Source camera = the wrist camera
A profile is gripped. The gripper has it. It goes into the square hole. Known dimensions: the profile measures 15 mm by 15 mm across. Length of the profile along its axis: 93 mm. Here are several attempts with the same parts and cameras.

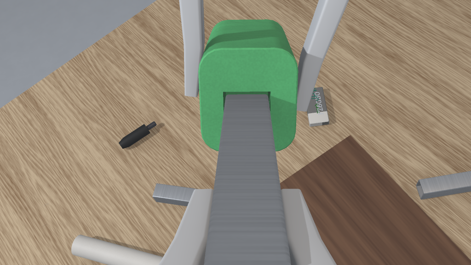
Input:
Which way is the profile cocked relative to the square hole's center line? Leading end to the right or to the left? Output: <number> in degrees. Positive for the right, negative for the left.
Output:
0
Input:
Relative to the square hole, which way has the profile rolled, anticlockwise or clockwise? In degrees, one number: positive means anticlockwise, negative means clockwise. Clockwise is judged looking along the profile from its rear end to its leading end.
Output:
0
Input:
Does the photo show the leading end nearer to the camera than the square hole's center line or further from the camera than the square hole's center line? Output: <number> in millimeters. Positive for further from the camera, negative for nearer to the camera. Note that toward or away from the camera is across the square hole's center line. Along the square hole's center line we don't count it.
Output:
0.0
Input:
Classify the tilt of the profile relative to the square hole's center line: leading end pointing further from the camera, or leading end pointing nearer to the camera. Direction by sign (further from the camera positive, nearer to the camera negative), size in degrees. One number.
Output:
0
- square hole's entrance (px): [246, 114]

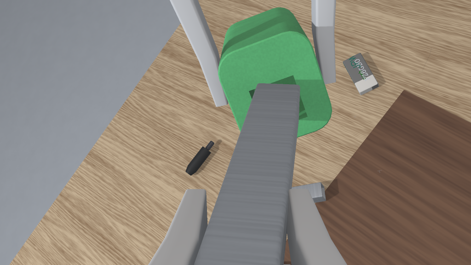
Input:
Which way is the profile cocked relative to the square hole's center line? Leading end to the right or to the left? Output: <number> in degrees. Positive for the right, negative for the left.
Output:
9
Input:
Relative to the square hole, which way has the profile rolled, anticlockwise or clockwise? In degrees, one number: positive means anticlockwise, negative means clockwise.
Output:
-20
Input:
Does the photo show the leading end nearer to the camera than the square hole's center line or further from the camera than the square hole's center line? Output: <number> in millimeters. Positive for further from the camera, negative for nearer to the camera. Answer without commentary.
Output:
-1.6
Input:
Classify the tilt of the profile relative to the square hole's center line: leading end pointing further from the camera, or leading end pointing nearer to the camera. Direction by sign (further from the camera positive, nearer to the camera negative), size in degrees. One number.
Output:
-2
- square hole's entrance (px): [278, 104]

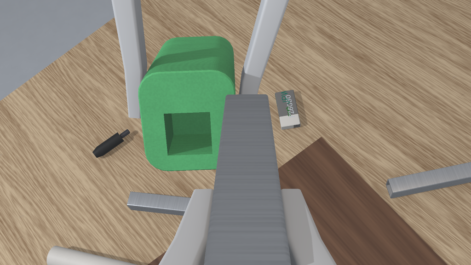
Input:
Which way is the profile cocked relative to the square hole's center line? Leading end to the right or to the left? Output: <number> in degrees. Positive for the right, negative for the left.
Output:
2
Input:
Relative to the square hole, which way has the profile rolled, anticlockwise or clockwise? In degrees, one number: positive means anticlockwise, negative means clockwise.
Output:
-1
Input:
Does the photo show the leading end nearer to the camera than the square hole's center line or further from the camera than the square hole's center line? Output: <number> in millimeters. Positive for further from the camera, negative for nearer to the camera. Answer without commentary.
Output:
-9.8
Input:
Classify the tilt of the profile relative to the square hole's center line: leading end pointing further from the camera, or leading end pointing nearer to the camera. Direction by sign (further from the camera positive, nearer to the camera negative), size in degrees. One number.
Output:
0
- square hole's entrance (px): [188, 134]

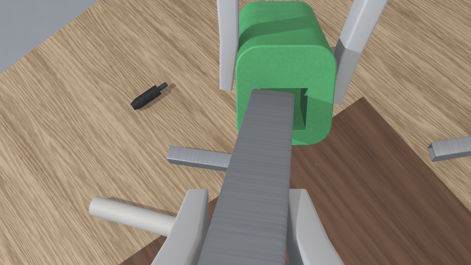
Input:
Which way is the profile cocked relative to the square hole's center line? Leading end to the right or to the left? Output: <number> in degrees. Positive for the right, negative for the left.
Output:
6
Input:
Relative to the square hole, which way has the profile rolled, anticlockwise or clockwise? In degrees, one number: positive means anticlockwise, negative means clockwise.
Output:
-5
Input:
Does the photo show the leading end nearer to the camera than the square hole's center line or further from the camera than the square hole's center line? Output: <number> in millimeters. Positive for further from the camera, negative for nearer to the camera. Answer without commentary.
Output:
-1.0
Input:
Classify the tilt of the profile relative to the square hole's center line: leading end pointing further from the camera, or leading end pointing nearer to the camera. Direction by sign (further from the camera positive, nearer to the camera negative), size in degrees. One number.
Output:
6
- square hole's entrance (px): [283, 109]
